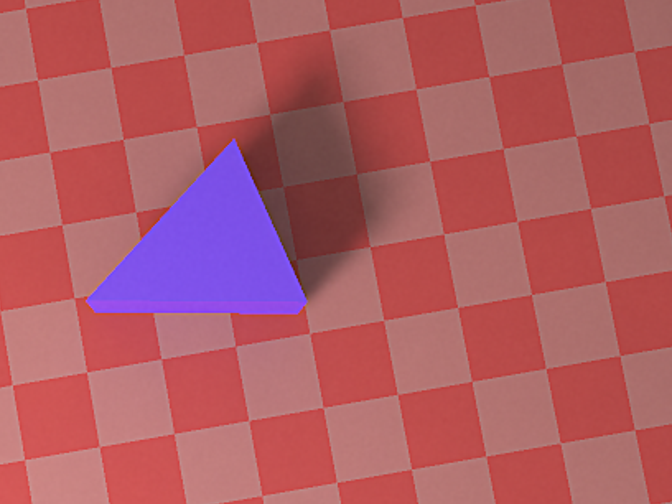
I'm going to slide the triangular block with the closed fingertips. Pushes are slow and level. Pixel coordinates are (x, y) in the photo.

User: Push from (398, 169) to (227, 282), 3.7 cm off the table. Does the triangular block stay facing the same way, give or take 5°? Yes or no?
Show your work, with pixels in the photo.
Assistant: In the photo, it goes mostly left.
The center of mass is at (208, 255). Projected to the push's height, it's at (209, 248).
The push's line passes below the center of mass.
Pushing left, below the center of mass, turns it clockwise.
Answer: No
